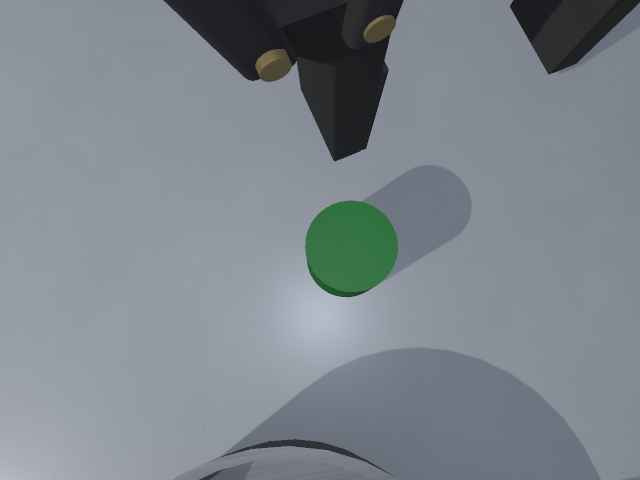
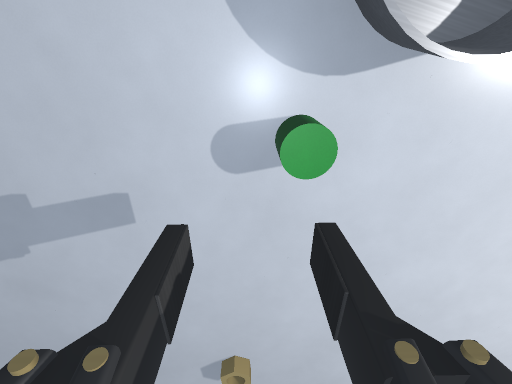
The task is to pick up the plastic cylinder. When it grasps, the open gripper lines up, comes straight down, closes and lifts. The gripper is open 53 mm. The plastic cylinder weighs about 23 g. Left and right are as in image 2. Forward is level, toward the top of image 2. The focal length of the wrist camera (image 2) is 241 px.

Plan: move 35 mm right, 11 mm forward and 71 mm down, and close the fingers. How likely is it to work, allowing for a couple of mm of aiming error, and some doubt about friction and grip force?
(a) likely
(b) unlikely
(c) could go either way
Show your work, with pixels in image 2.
Open fingertips: (263, 165) and (340, 164)
Their height above the table: 8 mm
Way in: clear.
The fingers overlap it by 22 mm from their tips.
Width at the pads: 31 mm
Once gripped, the pads press on it about 15° from head-on.
Weight: about 23 g
Center of mass: (303, 145), 12 mm horizontally from the middle of where it's gripped
The pads can hold that.
Answer: a

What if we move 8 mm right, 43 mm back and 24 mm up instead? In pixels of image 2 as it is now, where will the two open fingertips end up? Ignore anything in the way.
(209, 360) and (331, 357)

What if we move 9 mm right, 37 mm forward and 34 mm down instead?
(216, 140) and (323, 140)

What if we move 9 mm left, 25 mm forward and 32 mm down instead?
(180, 166) and (284, 165)

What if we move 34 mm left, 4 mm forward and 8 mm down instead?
(120, 228) and (236, 226)
